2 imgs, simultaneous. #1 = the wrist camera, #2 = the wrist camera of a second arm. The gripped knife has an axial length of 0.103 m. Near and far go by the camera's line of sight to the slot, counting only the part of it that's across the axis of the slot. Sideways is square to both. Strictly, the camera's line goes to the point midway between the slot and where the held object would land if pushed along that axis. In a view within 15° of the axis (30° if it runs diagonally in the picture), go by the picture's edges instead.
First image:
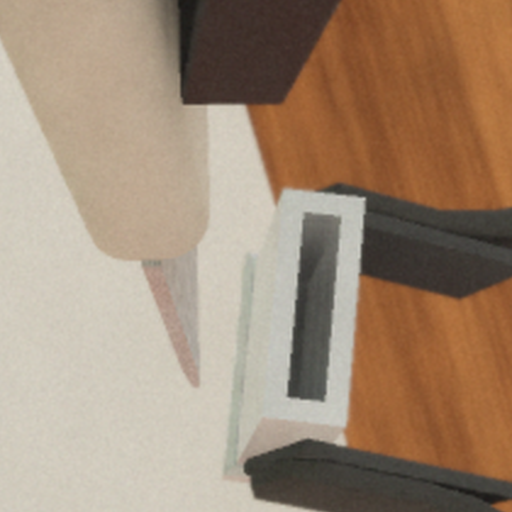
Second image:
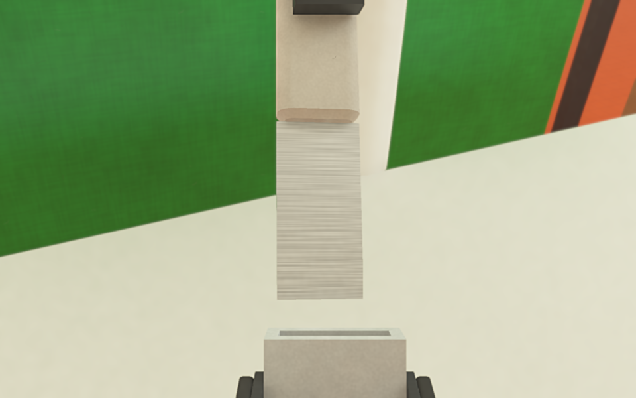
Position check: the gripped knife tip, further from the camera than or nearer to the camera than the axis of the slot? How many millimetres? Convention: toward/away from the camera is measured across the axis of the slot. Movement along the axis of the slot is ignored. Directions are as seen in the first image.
nearer, 7.1 mm

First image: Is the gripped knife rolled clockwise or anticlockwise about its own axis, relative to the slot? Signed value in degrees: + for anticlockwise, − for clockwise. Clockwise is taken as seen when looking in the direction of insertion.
6.8

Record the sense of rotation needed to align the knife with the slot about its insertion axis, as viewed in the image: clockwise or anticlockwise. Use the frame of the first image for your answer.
clockwise

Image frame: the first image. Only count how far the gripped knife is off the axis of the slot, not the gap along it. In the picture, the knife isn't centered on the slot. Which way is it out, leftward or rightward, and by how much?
Leftward, 13.8 mm
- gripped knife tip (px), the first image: (194, 303)
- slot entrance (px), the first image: (314, 305)
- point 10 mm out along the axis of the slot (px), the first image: (327, 280)
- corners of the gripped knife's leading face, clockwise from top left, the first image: (189, 221), (196, 221), (200, 387), (192, 387)
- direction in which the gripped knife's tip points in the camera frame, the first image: [0.18, 0.22, 0.96]
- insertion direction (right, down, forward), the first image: [0.00, 0.22, 0.98]
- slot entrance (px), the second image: (334, 333)
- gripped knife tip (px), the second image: (320, 299)
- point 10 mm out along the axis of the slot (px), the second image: (334, 288)
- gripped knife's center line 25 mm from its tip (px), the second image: (318, 199)
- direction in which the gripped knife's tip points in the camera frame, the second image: [0.01, 0.98, -0.18]
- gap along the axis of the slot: 4.7 mm
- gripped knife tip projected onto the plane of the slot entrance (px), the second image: (320, 318)
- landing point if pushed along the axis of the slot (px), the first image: (191, 314)

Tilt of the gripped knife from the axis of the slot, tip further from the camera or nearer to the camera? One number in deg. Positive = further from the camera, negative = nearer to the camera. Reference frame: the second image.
-10.6

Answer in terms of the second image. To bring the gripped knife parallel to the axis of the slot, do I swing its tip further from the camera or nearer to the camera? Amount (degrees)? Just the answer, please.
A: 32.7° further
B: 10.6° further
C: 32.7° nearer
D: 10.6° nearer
B
